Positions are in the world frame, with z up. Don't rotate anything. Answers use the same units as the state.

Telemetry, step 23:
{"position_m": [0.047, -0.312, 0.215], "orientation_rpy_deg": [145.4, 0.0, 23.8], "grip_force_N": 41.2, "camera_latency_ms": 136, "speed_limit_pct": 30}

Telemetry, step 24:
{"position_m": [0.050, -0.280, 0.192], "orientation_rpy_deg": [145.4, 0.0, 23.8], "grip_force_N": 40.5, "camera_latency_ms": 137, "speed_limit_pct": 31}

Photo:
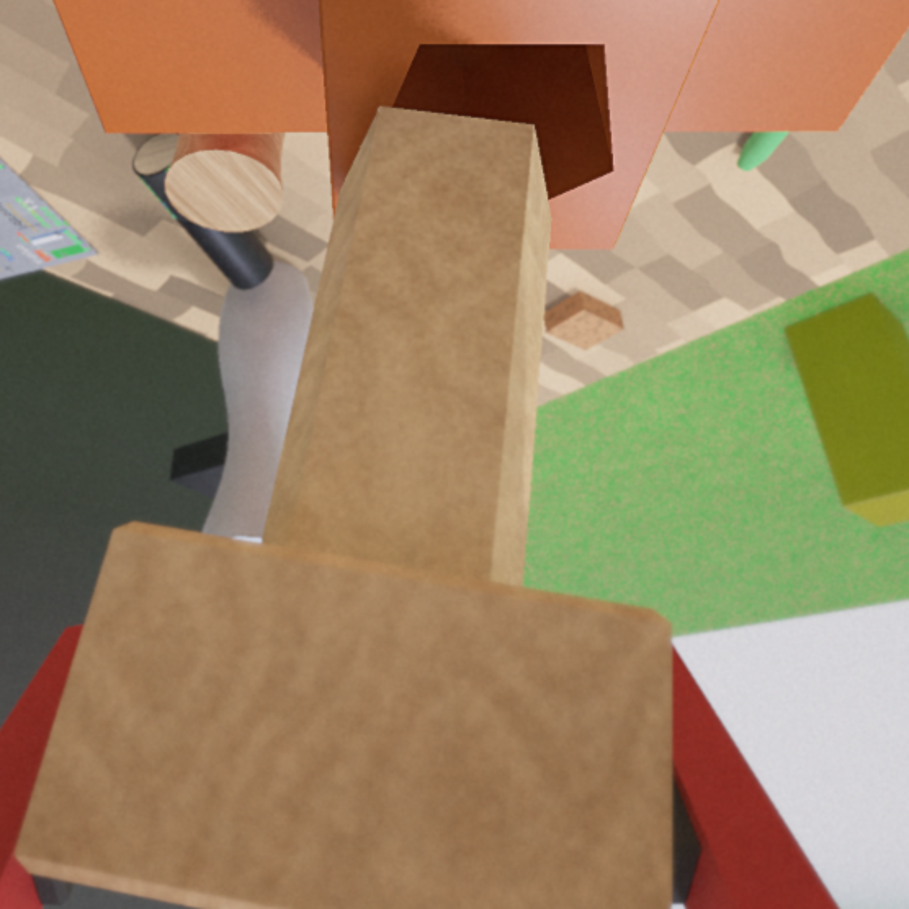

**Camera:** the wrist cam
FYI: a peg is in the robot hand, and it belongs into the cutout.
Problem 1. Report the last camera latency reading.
137 ms

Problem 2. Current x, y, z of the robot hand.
[0.050, -0.280, 0.192]

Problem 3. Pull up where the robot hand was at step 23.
[0.047, -0.312, 0.215]

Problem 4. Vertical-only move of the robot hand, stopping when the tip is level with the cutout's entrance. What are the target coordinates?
[0.050, -0.280, 0.188]
